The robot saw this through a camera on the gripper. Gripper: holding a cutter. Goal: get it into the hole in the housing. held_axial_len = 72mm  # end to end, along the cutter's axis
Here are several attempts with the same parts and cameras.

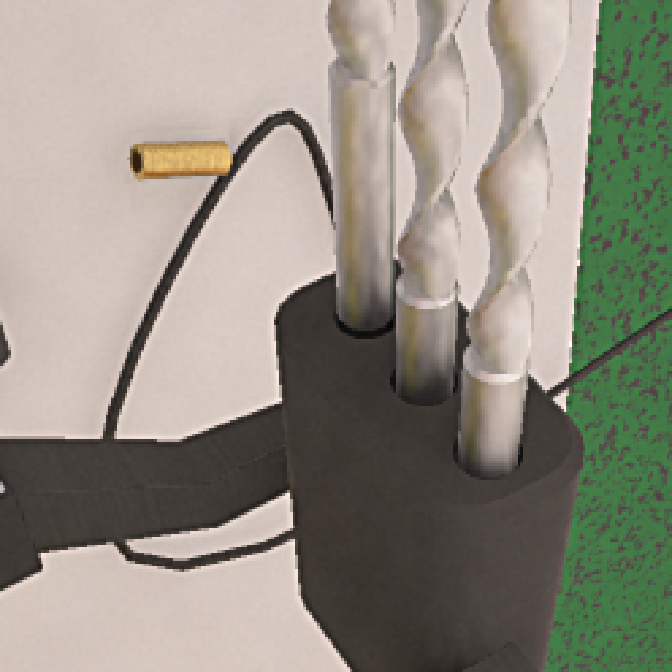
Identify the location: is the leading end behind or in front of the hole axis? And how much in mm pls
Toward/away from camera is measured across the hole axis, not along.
0 mm

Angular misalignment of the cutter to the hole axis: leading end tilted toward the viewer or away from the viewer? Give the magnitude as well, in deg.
0°

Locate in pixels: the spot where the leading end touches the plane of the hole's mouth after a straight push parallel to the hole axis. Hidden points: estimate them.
(365, 315)

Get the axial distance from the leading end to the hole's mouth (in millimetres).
0 mm

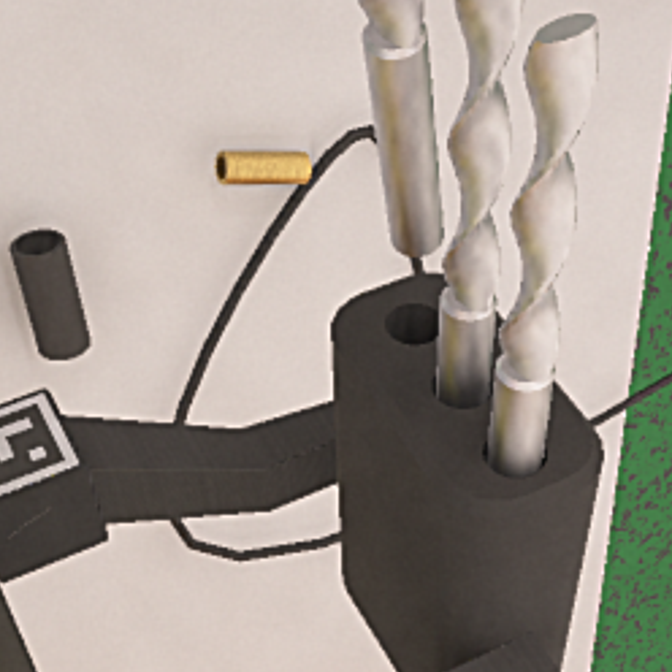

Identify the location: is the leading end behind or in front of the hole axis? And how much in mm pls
behind, 2 mm

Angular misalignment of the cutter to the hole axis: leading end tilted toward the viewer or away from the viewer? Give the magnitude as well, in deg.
away, 12°

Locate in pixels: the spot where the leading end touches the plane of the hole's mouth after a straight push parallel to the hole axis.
(415, 315)

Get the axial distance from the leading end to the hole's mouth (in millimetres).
12 mm

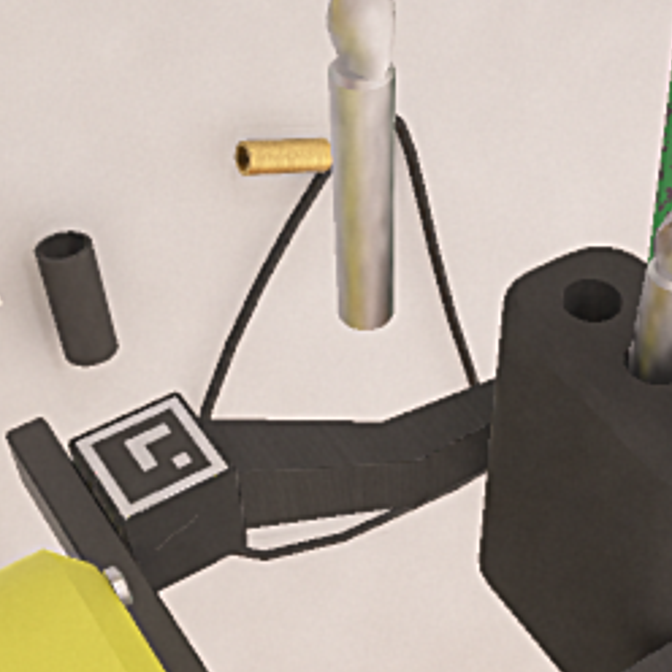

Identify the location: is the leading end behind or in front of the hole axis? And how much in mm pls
in front, 10 mm

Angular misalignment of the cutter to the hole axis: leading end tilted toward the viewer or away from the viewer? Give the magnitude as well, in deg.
0°

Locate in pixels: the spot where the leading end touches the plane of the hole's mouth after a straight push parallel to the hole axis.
(366, 344)

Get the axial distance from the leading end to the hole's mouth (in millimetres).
5 mm

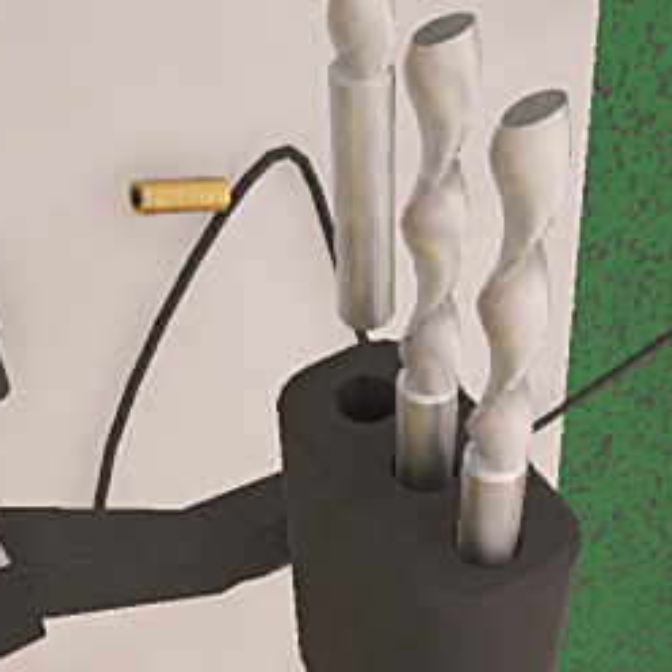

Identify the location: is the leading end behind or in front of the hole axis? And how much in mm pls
behind, 6 mm

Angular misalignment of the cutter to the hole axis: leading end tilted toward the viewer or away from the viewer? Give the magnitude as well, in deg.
0°

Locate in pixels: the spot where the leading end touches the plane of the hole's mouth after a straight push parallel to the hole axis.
(366, 361)

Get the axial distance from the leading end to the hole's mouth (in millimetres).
8 mm

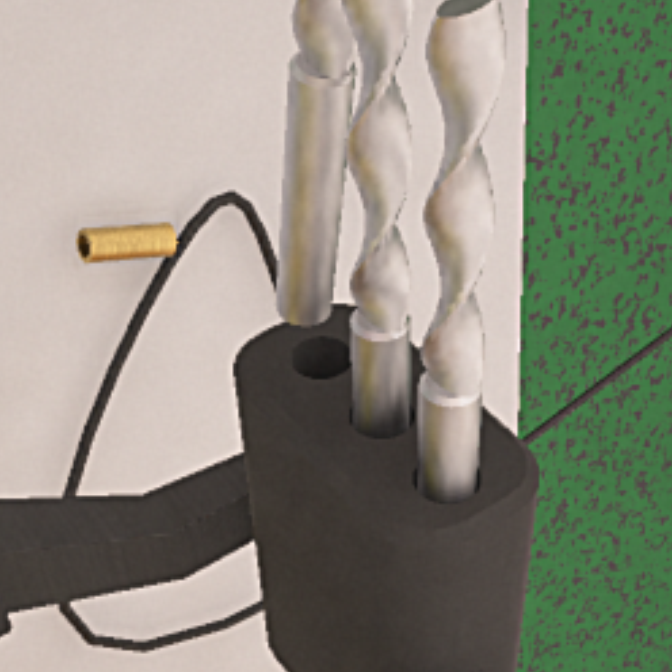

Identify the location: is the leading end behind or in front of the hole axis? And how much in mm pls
0 mm

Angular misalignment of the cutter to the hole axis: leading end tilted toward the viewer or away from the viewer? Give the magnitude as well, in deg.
away, 5°

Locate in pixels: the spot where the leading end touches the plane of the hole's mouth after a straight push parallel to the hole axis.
(306, 355)

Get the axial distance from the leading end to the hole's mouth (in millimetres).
7 mm

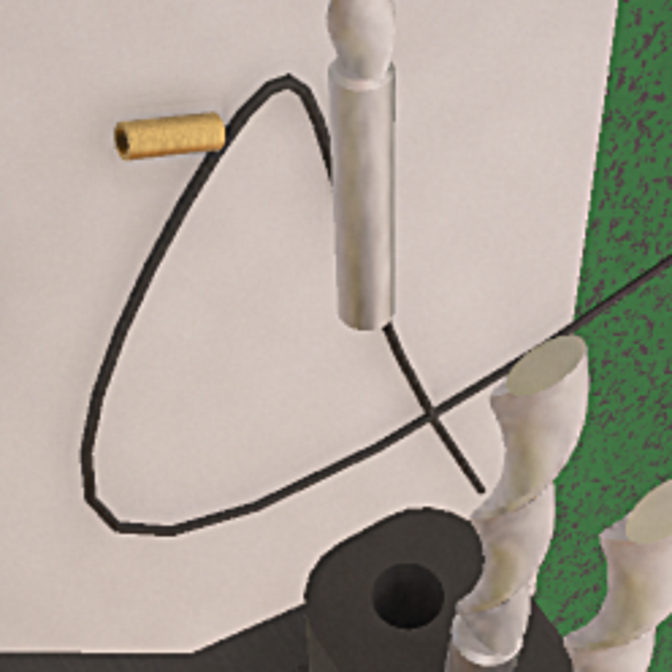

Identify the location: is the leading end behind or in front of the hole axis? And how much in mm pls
behind, 35 mm

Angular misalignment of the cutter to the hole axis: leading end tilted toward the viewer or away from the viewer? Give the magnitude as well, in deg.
toward, 8°

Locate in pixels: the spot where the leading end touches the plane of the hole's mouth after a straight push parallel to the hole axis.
(365, 317)

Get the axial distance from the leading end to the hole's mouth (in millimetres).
1 mm

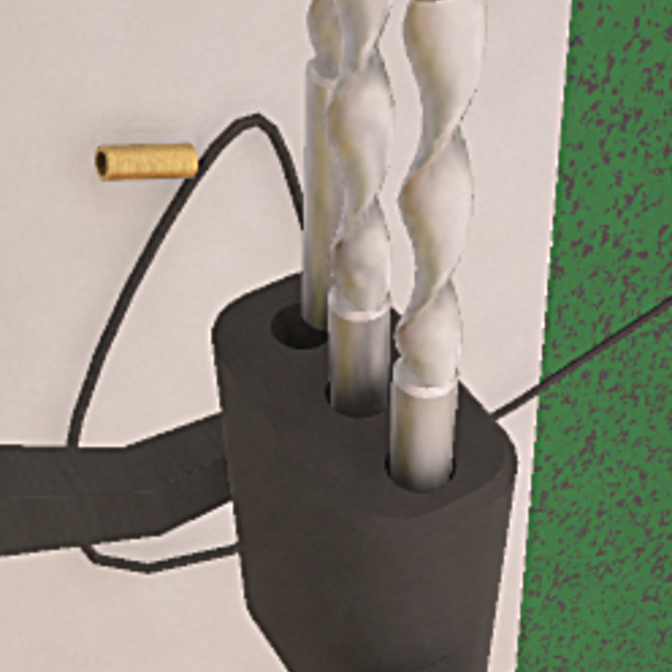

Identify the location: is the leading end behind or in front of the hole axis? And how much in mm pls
behind, 1 mm

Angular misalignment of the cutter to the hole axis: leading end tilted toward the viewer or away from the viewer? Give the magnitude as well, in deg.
0°

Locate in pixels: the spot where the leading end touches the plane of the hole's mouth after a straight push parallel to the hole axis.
(329, 319)

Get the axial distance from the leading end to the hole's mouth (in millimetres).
1 mm

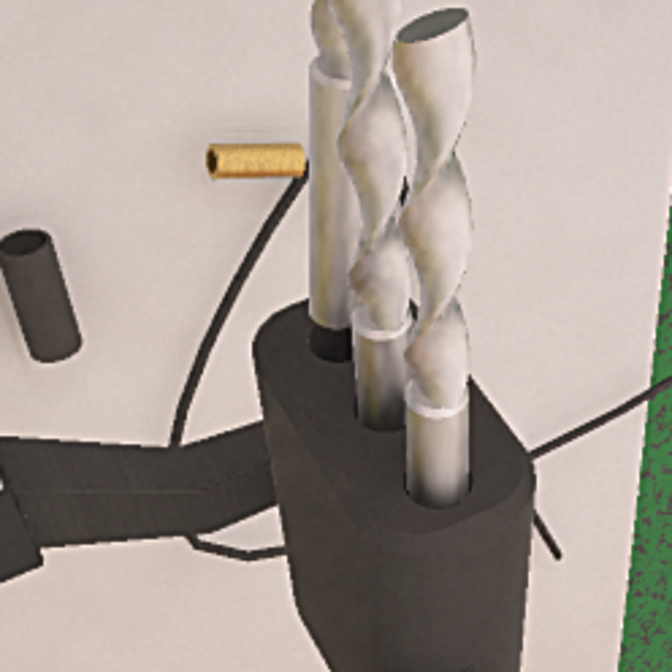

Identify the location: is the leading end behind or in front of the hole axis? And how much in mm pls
0 mm

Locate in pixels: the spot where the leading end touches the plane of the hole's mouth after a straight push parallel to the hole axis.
(338, 339)

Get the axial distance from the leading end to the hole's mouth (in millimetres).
4 mm
